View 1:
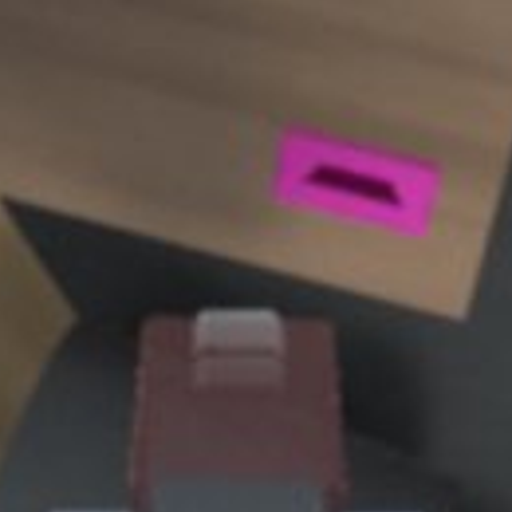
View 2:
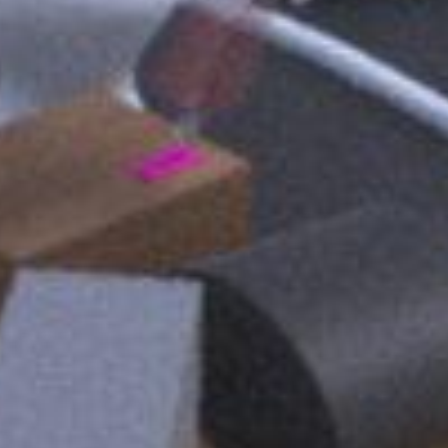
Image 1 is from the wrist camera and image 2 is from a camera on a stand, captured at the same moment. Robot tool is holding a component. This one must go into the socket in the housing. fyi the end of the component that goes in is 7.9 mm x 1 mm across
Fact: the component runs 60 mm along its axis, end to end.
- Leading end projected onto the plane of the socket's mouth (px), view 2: (181, 191)
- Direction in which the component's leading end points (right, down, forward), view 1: [-0.06, -0.63, 0.77]
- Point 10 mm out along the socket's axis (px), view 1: (339, 208)
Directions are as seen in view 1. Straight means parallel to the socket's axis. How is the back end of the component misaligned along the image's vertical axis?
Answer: Tilted down
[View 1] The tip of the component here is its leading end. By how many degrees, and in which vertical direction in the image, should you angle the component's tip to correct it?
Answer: 13.3° down
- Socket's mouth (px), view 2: (166, 160)
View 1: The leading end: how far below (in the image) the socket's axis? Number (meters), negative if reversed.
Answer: 0.0097
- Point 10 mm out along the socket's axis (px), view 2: (167, 115)
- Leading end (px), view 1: (239, 315)
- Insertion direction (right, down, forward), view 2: [-0.06, 0.88, 0.46]
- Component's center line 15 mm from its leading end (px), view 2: (207, 71)
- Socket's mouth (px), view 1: (354, 183)
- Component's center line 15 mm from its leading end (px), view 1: (238, 408)
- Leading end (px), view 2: (183, 139)
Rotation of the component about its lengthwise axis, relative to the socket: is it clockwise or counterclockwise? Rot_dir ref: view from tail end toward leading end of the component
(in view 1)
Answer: Counterclockwise
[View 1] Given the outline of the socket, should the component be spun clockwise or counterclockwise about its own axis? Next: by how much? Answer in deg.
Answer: 9.9° clockwise
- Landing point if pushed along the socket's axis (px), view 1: (261, 281)
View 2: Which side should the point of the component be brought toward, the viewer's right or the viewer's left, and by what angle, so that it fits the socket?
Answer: The viewer's right, 16.9°
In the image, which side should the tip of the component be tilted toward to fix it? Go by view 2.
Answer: Right
